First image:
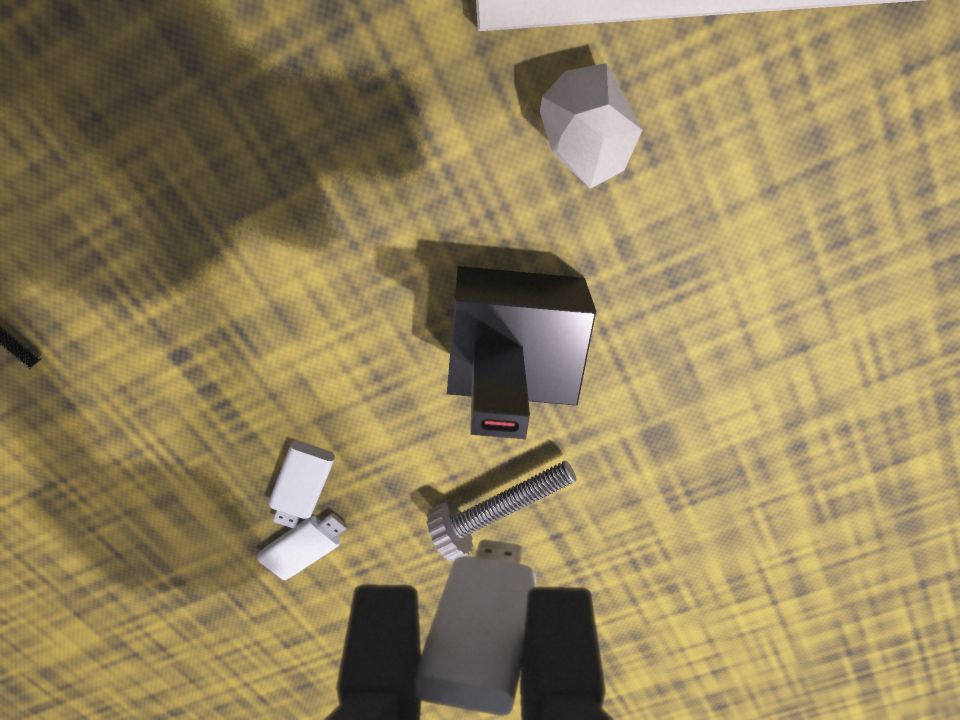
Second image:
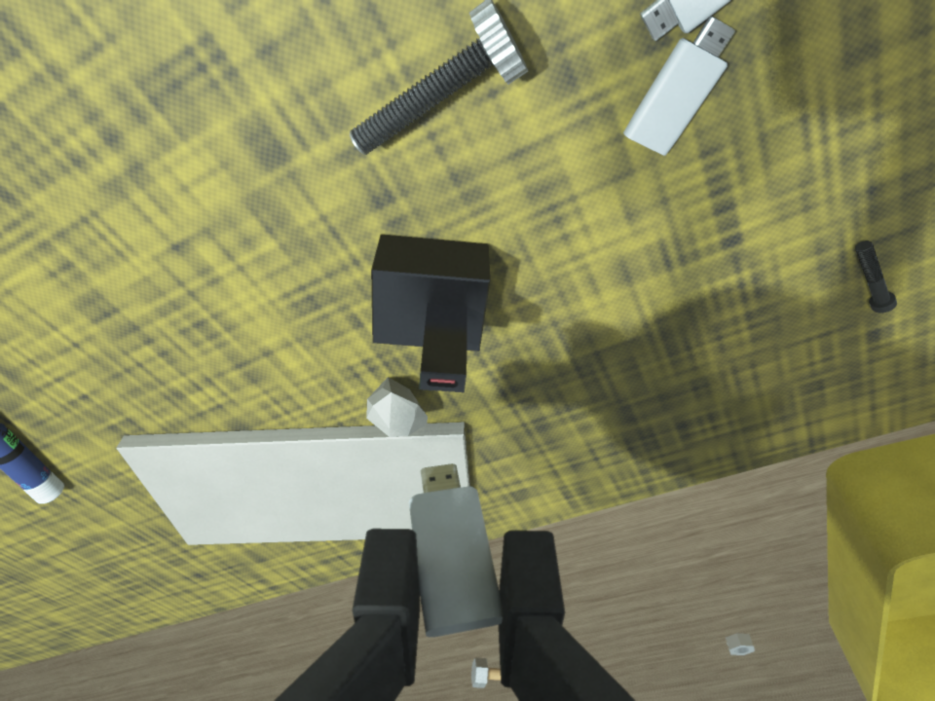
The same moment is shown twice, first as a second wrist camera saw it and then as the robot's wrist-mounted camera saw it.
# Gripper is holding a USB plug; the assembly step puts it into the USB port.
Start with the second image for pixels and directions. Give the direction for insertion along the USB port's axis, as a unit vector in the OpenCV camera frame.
[0.00, -0.65, 0.76]
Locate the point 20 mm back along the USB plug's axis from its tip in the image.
[452, 553]
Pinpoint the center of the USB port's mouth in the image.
[442, 383]
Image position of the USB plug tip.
[438, 467]
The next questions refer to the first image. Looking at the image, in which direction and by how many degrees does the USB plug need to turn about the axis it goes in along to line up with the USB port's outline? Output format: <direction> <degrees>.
clockwise 5
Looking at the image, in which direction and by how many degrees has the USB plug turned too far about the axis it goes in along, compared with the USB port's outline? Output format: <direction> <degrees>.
counterclockwise 5
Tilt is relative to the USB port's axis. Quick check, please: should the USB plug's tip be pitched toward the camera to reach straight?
Yes
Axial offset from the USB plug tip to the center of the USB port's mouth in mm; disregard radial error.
33 mm
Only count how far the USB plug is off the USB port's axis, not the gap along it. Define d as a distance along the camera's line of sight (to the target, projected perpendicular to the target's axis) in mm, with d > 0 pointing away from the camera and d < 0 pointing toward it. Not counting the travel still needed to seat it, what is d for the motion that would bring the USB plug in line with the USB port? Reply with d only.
-5
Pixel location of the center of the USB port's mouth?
[499, 425]
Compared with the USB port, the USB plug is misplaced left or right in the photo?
Left
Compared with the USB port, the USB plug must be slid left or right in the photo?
Right
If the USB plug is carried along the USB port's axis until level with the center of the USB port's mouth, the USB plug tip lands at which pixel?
[497, 443]
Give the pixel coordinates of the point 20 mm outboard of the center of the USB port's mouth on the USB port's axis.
[502, 482]
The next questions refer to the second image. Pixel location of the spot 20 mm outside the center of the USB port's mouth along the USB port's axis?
[439, 438]
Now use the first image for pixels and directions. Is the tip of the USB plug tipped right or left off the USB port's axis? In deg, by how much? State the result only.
right, 10°
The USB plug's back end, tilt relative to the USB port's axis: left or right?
left
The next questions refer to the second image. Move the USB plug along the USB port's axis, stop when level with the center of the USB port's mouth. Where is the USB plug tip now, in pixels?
[443, 370]
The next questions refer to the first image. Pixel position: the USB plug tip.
[500, 546]
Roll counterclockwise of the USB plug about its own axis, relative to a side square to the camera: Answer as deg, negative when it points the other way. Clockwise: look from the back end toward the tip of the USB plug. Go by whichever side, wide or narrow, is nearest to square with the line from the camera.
9
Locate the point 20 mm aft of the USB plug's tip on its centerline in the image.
[480, 624]
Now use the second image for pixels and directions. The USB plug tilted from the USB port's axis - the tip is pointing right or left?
left
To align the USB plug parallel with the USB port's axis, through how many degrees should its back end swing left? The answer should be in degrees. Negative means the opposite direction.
11
